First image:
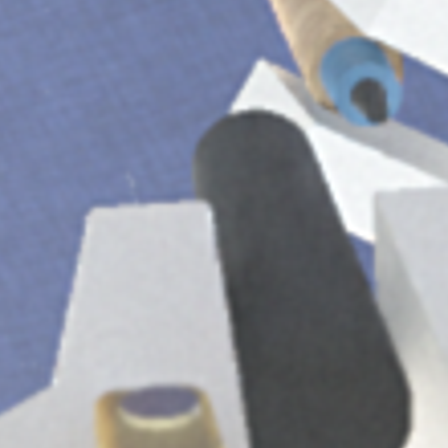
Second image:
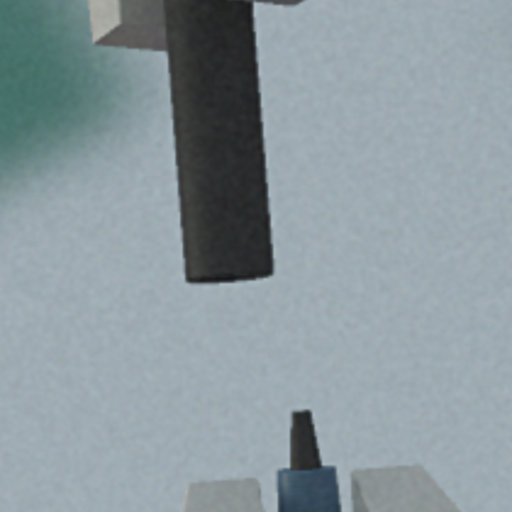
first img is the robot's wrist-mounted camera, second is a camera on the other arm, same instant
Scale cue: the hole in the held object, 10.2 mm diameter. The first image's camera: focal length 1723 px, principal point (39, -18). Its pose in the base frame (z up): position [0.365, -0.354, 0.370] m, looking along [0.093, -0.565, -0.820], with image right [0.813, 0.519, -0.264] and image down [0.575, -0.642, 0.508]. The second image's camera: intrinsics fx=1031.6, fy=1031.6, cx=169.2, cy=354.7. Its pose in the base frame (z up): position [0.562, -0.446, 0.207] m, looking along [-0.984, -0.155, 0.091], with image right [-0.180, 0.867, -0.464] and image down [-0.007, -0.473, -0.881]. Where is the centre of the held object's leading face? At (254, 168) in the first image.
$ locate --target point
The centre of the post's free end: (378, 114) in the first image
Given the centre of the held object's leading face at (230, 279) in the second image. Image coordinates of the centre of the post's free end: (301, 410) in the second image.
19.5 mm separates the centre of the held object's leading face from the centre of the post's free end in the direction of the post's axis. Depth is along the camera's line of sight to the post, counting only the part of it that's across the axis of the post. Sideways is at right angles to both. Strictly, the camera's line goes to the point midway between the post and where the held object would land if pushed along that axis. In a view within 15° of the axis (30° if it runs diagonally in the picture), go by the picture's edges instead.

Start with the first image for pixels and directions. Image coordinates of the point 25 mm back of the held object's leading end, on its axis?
(278, 254)
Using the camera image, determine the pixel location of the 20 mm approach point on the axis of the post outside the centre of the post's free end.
(407, 169)
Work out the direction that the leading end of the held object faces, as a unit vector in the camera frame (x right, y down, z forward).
[0.03, -0.21, 0.98]
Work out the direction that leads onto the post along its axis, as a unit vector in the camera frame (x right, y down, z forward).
[0.04, -0.21, 0.98]
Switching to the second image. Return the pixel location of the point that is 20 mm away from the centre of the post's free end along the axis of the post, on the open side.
(288, 260)
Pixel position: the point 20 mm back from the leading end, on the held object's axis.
(219, 143)
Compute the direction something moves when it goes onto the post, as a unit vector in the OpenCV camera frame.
[0.08, 1.00, -0.02]
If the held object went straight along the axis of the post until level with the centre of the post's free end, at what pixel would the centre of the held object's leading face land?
(241, 411)
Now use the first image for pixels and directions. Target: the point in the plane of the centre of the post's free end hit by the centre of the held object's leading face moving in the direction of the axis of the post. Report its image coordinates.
(239, 114)
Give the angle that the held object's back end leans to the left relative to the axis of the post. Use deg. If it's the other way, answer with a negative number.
0
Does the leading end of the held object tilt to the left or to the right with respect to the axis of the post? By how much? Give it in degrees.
0 degrees
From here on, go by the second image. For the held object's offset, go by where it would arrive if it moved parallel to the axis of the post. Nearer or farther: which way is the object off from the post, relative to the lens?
Farther
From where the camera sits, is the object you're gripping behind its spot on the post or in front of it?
Behind
